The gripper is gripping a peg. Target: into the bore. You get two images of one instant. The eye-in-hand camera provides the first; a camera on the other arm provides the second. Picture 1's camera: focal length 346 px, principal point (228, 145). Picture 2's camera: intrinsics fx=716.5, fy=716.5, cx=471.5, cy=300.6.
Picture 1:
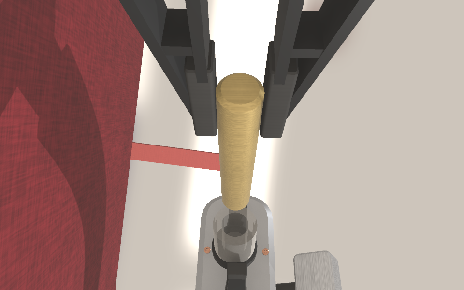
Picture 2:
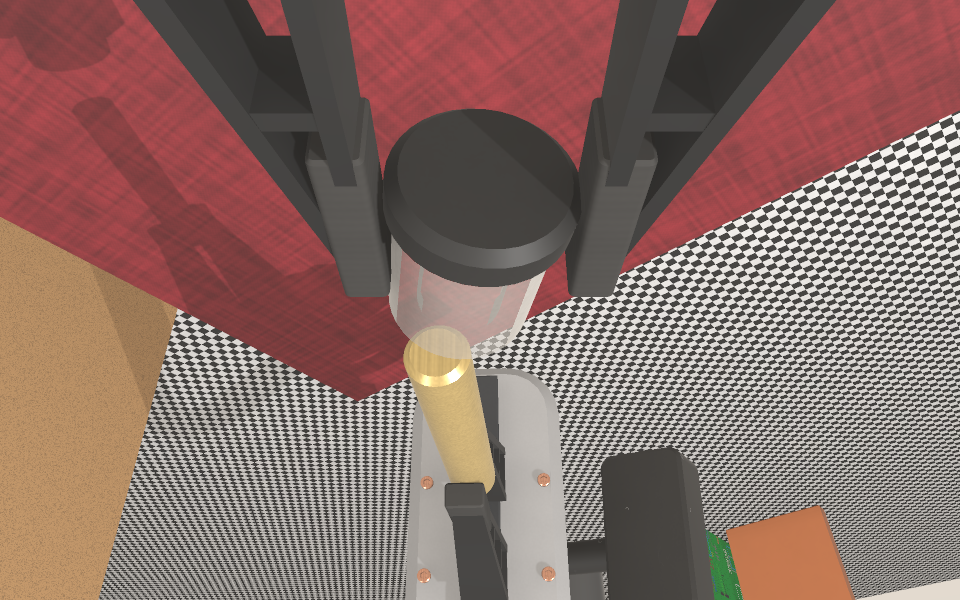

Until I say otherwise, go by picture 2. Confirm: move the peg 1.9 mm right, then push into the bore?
No. Swing the peg's tail end 12 degrees left, pivoting on its leading end. Then make that move, and push it straight in.
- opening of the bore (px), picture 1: (235, 224)
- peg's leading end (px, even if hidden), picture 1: (235, 198)
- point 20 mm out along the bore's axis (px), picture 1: (235, 204)
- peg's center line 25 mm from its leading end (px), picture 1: (236, 177)
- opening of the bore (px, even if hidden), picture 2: (459, 295)
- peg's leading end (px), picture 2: (436, 352)
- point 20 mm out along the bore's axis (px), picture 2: (447, 347)
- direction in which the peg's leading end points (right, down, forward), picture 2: [-0.09, -0.50, -0.86]
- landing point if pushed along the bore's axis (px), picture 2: (447, 294)
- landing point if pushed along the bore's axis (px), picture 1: (235, 221)
